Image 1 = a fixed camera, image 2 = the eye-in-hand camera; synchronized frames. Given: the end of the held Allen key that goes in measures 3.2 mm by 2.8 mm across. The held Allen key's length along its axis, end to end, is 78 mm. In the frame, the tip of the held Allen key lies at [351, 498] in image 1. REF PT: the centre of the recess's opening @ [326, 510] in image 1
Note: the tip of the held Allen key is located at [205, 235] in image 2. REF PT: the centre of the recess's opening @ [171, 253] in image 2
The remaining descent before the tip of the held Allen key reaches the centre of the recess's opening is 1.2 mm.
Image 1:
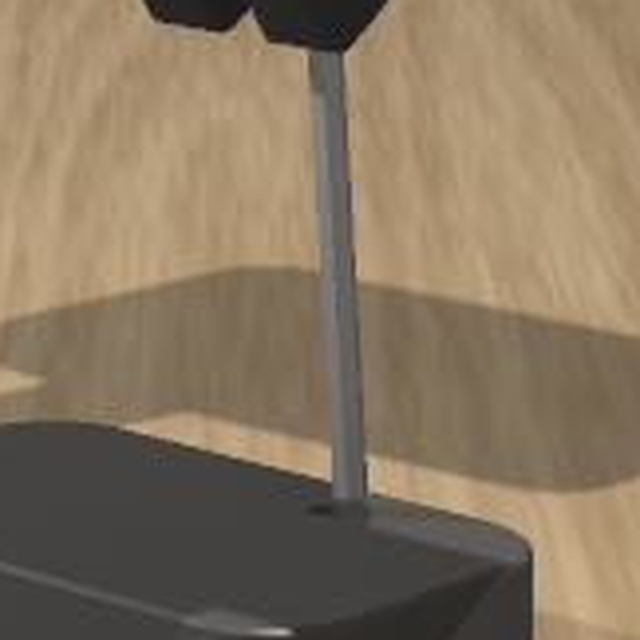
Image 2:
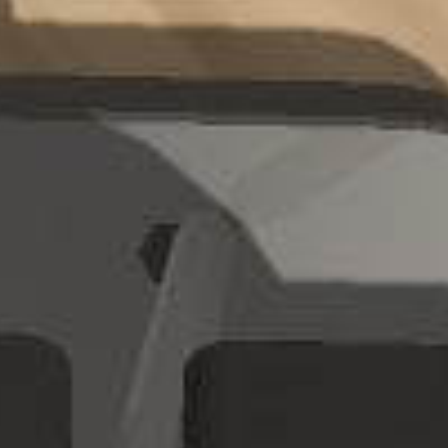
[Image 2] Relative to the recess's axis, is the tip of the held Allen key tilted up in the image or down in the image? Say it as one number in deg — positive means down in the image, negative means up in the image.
0
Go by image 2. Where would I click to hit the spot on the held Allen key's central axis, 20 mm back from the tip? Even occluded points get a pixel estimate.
[185, 325]
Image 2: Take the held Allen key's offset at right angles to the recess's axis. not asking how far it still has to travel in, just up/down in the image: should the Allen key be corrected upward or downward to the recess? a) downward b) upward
a
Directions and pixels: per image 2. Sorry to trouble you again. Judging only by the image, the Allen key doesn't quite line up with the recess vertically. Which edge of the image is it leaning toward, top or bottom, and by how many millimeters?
Top, 1.3 mm
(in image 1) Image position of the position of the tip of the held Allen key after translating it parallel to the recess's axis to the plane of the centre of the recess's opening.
[351, 511]
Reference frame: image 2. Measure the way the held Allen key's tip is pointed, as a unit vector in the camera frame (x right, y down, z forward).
[0.06, -0.15, 0.99]
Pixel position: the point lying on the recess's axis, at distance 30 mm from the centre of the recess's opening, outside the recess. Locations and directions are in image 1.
[325, 179]
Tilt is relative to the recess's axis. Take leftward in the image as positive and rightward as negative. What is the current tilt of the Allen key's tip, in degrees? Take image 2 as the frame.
-4°
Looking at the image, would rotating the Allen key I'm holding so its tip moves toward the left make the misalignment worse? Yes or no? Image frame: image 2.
No
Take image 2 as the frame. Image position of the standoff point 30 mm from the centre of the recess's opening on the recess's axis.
[179, 405]
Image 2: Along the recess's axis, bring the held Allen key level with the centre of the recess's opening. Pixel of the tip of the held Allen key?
[204, 230]
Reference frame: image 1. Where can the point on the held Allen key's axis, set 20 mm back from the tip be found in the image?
[338, 276]
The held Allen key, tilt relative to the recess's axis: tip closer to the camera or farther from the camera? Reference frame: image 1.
closer
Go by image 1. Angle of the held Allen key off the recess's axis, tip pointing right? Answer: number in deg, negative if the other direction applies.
3
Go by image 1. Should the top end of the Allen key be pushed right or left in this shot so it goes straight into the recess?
Right.
